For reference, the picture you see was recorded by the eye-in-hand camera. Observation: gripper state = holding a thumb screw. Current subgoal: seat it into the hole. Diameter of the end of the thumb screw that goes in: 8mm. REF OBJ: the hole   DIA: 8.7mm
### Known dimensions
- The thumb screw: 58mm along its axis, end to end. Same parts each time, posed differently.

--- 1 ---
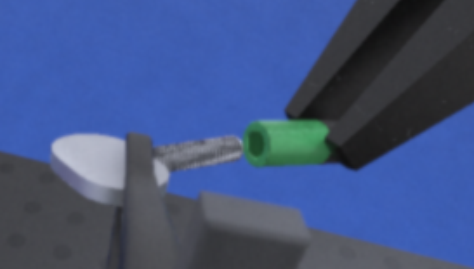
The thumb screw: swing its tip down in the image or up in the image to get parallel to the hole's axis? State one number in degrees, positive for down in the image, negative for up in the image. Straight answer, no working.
+5

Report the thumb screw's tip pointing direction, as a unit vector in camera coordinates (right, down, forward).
[0.82, -0.11, 0.57]

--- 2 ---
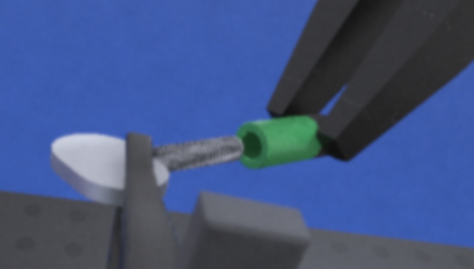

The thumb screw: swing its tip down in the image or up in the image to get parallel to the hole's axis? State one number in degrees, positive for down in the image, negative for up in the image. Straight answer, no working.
0

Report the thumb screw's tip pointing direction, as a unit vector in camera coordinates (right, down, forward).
[0.82, -0.11, 0.57]

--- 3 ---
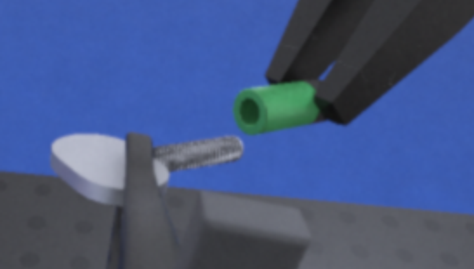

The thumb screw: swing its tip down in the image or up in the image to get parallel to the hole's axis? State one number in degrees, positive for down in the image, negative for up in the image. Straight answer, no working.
-2

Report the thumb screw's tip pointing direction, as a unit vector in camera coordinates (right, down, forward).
[0.82, -0.11, 0.57]
